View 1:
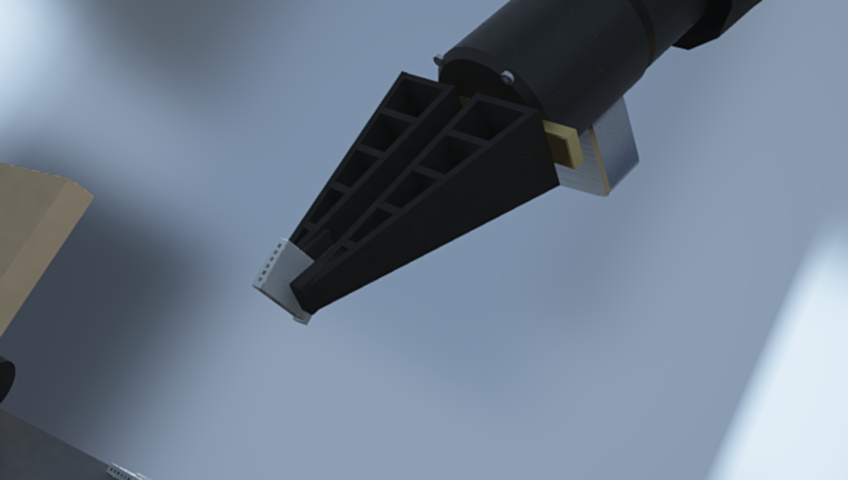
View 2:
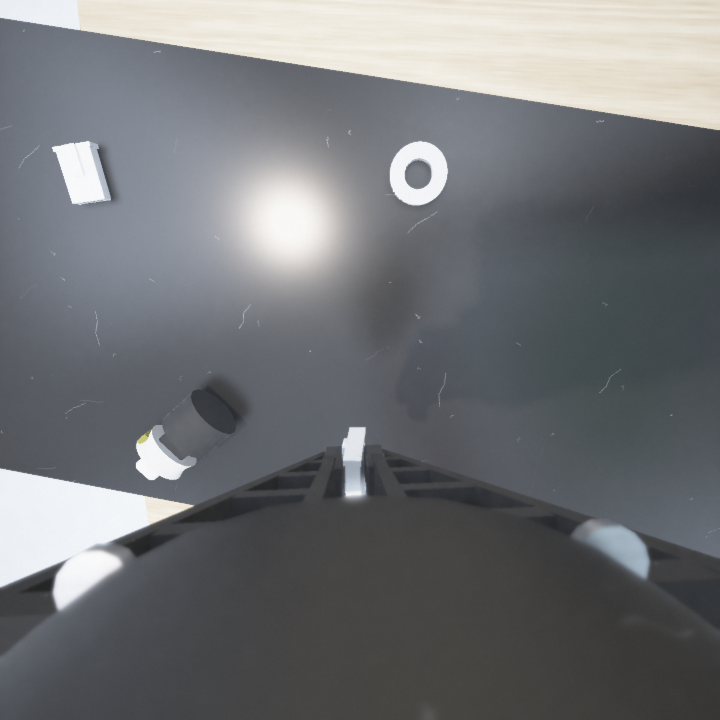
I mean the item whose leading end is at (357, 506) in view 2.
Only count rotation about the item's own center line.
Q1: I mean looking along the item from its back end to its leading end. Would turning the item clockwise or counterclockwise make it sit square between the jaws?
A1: Counterclockwise
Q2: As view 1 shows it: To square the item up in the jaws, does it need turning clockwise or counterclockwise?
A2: Clockwise
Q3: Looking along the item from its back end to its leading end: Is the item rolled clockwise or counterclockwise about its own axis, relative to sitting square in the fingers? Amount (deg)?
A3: 7 degrees clockwise
